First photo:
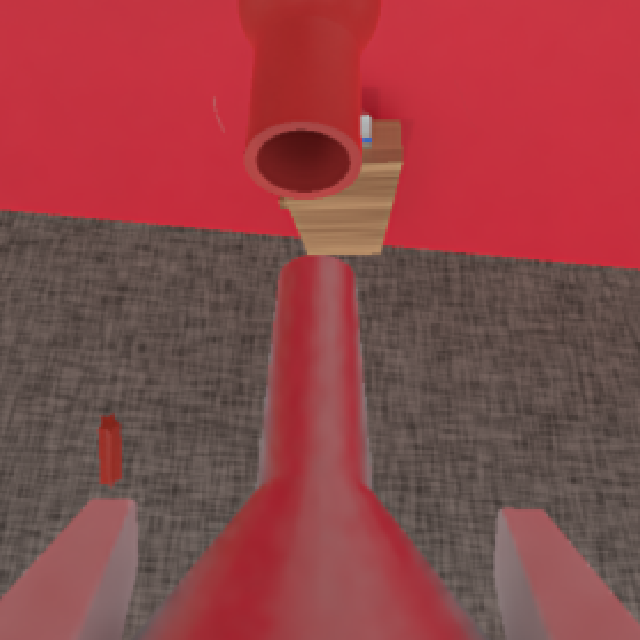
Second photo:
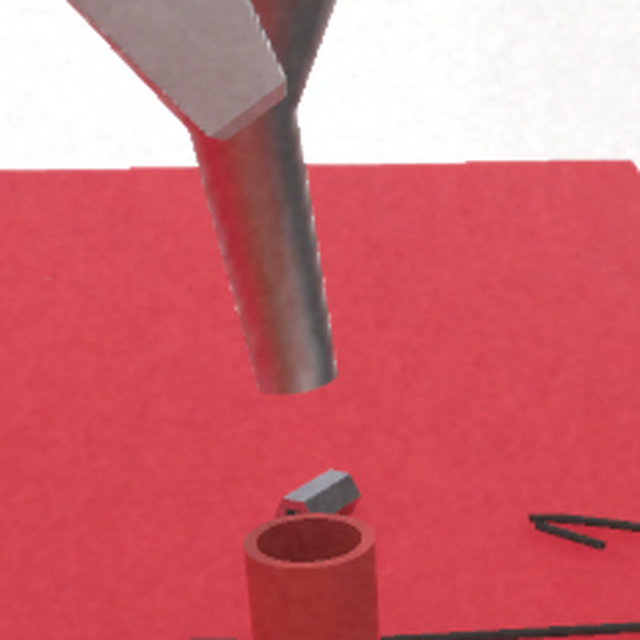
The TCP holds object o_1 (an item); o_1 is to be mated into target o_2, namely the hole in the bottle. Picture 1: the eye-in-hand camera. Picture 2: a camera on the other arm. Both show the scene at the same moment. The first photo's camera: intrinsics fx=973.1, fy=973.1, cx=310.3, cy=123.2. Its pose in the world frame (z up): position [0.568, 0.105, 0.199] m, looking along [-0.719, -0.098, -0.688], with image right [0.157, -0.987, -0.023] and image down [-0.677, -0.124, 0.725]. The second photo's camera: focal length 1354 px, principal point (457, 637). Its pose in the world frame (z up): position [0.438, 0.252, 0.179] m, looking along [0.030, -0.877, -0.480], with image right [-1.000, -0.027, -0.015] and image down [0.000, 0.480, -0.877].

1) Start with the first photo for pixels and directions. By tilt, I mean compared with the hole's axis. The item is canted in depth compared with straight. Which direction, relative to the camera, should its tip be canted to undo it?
Toward the camera

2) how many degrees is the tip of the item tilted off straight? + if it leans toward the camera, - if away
-8°

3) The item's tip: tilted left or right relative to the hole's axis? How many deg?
0 deg
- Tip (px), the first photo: (316, 281)
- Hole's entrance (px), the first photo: (303, 162)
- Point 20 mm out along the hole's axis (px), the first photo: (298, 276)
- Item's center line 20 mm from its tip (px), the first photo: (315, 412)
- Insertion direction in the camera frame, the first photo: [0.02, -0.73, 0.69]
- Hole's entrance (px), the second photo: (309, 539)
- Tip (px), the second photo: (297, 380)
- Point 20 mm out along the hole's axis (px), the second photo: (298, 391)
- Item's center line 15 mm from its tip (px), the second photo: (272, 260)
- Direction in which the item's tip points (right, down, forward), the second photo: [0.15, 0.86, 0.48]
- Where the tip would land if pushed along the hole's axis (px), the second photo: (308, 532)
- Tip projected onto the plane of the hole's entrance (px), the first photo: (319, 162)
